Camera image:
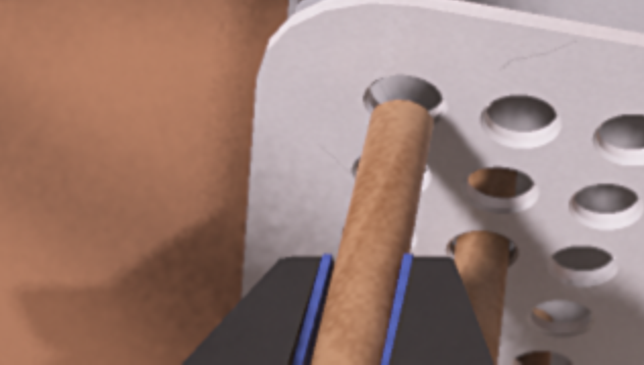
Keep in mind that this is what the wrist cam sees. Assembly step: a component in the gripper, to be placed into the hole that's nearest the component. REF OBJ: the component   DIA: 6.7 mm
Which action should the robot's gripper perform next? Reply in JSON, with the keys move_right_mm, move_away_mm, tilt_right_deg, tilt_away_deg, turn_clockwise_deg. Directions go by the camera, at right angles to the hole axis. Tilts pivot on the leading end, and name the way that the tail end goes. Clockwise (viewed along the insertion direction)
{"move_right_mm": 0.0, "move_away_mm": 0.0, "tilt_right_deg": 0, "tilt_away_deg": 0, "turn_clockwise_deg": 0}
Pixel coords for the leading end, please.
x=402, y=118
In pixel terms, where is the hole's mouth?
x=405, y=103
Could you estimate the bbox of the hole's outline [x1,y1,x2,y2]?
[367, 78, 442, 127]
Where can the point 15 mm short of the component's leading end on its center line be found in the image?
x=377, y=239
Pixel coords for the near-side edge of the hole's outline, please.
x=410, y=78
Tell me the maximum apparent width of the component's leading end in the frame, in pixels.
55
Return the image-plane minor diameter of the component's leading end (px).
35
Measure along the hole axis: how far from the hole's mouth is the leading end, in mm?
2.1 mm
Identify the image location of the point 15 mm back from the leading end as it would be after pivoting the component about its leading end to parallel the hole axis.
x=376, y=240
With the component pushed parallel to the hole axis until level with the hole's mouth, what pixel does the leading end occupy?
x=405, y=103
